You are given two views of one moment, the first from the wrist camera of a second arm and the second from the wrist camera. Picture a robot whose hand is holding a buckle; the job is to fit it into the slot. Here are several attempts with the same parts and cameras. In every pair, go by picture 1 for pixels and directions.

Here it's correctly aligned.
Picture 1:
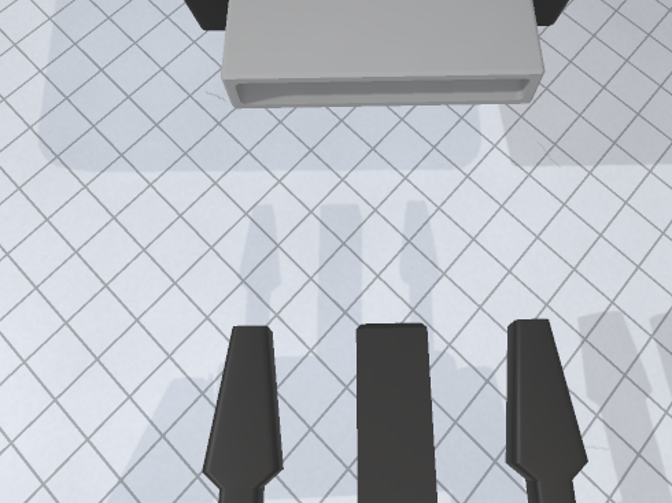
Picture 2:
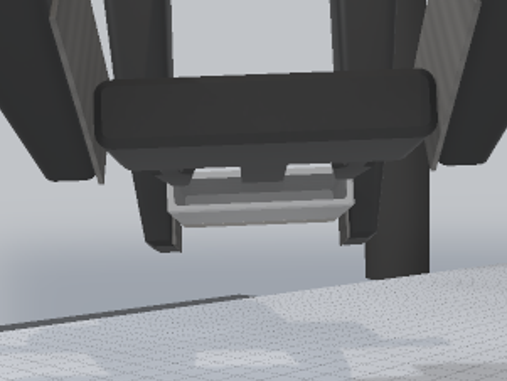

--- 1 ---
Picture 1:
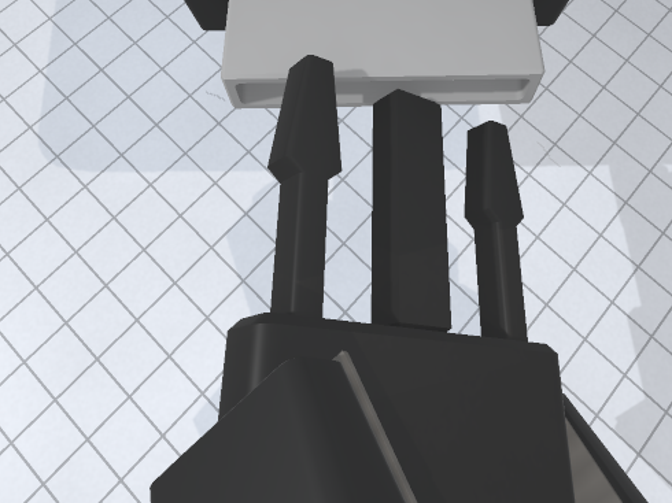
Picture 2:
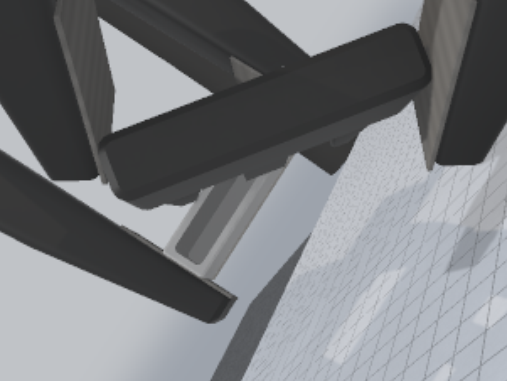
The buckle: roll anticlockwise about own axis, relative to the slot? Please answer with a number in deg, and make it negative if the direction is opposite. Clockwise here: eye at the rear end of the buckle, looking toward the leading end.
-36
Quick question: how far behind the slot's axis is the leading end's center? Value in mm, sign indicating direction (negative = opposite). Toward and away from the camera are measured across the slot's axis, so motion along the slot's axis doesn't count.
+1.7
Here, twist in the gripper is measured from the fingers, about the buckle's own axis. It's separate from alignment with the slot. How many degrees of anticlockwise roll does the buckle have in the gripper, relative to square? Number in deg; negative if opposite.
+19
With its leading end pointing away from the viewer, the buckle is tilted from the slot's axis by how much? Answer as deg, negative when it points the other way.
-1
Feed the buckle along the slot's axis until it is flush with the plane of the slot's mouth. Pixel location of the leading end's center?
x=406, y=98
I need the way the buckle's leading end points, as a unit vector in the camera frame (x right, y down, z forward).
[0.01, -0.88, 0.47]

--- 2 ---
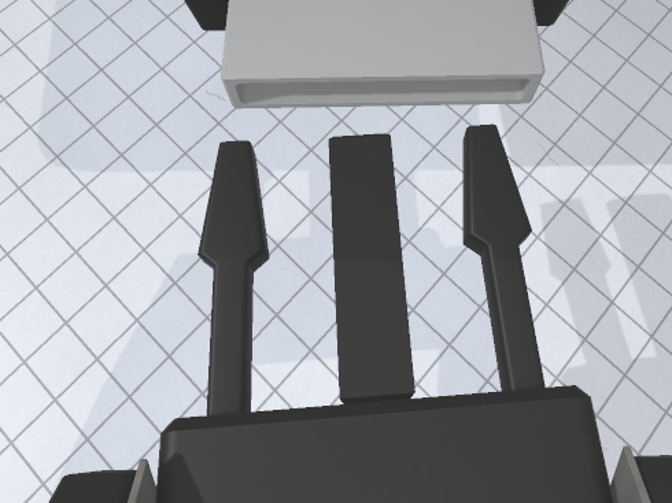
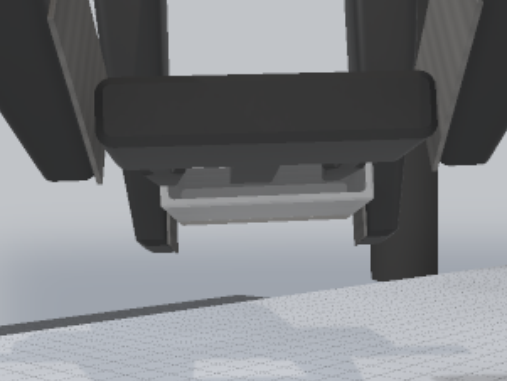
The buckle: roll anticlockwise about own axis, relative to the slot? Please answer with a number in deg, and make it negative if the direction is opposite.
0
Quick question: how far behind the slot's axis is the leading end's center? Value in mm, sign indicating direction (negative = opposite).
-1.0
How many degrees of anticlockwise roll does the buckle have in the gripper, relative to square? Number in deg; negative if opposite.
0
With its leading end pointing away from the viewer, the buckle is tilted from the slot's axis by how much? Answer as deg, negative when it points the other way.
0
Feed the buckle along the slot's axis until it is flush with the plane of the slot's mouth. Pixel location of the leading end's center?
x=358, y=88
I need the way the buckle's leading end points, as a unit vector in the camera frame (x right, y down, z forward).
[-0.07, -0.87, 0.49]
